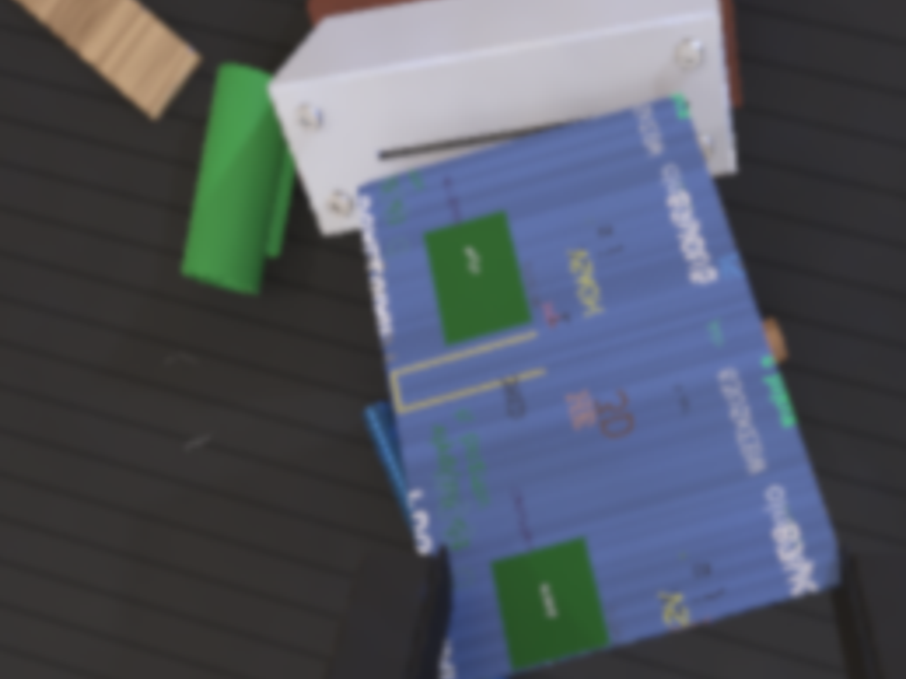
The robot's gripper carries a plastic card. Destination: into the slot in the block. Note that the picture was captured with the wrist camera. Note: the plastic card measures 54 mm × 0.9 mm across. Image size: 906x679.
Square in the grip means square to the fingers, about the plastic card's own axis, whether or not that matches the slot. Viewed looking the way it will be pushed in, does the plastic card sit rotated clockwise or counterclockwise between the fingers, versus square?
counterclockwise
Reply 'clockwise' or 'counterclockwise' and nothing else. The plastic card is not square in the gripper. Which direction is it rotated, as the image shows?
counterclockwise
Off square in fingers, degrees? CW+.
-7°
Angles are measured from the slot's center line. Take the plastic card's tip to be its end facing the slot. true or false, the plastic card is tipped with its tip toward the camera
true
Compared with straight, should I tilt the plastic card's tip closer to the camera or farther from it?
Farther from the camera.
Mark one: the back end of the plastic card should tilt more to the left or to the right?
left
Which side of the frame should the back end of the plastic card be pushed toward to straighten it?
Left
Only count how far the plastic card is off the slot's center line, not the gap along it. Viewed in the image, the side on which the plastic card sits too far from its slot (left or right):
Left
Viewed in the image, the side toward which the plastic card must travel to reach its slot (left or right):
Right
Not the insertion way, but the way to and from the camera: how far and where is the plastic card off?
3 mm too close to the camera
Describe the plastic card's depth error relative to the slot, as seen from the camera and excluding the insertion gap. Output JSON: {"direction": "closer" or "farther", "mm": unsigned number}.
{"direction": "closer", "mm": 3}
